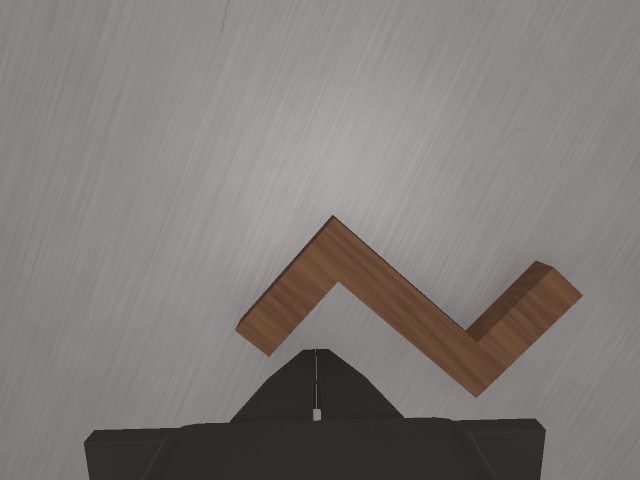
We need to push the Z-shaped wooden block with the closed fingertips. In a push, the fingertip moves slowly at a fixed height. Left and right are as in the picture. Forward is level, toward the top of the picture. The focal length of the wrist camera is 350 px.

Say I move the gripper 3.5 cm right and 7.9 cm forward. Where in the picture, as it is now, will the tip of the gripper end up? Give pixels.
(398, 191)

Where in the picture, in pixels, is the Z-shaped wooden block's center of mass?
(405, 307)

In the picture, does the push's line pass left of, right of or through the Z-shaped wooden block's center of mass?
Left of it

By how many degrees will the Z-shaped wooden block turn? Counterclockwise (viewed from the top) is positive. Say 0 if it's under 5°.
-41

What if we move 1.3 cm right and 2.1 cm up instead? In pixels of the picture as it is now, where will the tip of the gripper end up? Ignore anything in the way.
(348, 394)

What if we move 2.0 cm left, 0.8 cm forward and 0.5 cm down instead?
(272, 344)

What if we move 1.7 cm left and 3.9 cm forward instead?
(275, 284)
